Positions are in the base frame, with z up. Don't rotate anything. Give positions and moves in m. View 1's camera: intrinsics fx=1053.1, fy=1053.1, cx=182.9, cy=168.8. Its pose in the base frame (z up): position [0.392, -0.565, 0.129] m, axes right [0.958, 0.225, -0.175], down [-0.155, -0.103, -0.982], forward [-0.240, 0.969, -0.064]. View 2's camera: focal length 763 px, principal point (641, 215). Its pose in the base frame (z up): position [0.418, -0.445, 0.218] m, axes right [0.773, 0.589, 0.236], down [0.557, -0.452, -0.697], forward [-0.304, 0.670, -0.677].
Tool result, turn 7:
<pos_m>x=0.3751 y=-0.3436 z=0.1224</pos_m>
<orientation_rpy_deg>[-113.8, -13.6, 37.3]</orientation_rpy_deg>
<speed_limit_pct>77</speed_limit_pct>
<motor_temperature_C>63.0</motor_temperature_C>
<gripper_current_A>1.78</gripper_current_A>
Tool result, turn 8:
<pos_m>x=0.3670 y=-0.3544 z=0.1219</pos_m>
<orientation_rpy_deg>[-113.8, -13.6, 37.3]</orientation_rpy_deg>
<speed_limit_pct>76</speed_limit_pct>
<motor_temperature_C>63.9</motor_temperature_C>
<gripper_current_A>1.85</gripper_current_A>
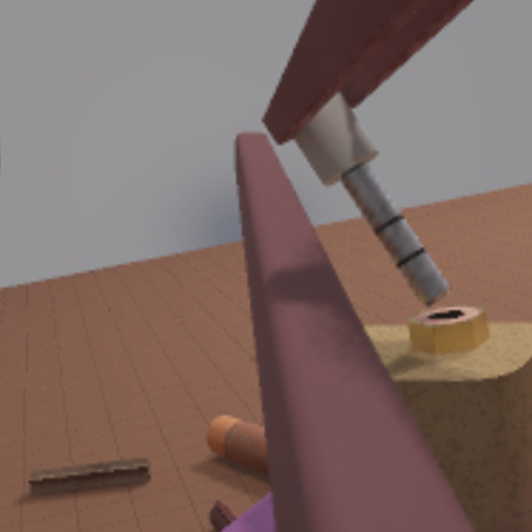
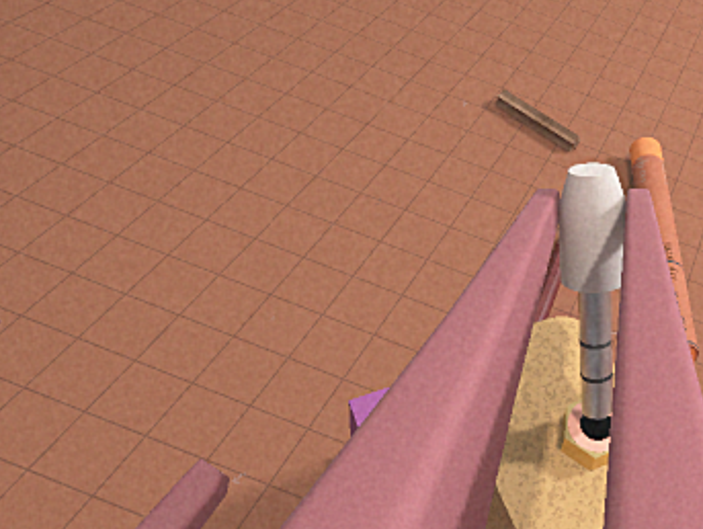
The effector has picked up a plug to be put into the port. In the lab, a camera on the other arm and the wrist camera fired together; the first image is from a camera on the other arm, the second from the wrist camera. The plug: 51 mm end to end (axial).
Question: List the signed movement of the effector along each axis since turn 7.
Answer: x=-0.0081 y=-0.0108 z=-0.0005
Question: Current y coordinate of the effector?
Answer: -0.3544
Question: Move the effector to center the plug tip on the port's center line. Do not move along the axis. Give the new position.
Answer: x=0.3679 y=-0.3548 z=0.1219
